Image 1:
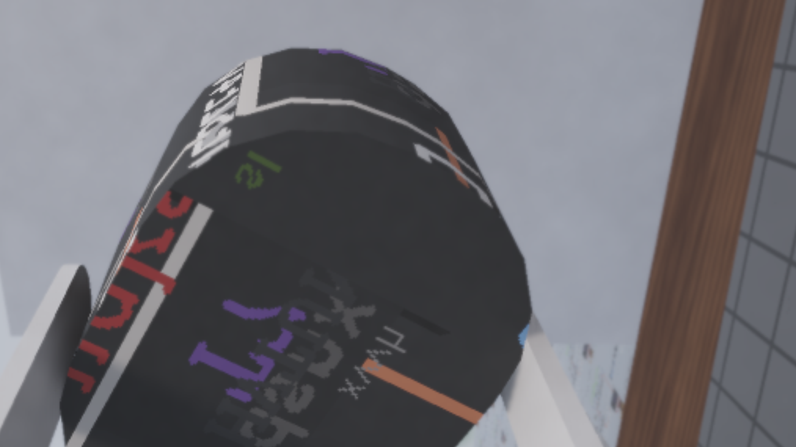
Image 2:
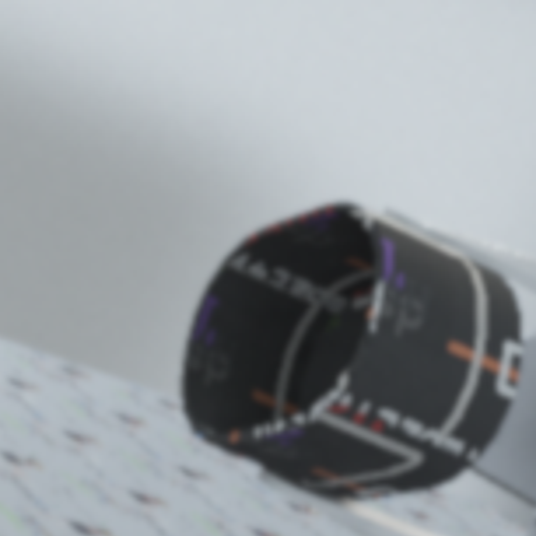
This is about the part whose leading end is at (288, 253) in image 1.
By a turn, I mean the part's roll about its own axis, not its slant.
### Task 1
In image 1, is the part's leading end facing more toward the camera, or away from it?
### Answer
Away
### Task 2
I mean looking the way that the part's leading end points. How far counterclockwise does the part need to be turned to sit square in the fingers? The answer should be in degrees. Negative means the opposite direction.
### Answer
29
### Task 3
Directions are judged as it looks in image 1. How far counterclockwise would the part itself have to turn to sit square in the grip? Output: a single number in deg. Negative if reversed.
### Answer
29
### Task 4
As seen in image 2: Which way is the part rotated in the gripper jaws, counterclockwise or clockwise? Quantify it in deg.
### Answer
Counterclockwise, 29°
